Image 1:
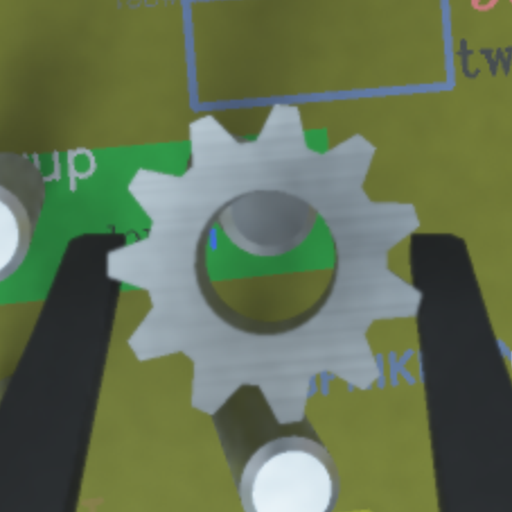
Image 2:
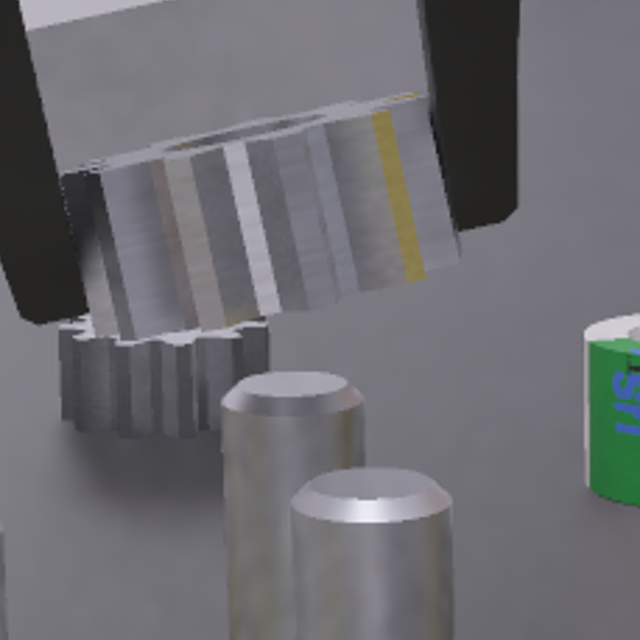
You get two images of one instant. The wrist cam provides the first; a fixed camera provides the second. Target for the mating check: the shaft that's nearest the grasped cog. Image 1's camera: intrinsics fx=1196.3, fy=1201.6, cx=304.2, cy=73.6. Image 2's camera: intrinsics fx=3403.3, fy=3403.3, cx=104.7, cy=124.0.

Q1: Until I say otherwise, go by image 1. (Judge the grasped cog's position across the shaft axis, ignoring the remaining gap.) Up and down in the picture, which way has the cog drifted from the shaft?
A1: Down
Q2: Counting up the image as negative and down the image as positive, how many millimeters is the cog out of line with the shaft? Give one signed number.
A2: +4.7 mm
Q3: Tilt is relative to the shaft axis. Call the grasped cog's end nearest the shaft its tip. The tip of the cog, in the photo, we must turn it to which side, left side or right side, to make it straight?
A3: left
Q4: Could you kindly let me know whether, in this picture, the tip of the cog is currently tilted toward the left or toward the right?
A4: The tip is tilted toward the right.
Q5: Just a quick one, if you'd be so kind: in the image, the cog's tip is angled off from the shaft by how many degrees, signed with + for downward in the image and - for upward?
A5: +6°
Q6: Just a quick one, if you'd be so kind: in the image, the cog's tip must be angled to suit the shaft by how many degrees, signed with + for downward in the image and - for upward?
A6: -6°
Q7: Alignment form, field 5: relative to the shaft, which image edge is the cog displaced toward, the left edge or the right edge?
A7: Left edge
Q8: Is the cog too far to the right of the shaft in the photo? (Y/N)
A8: N
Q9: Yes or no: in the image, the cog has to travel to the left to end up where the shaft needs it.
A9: No
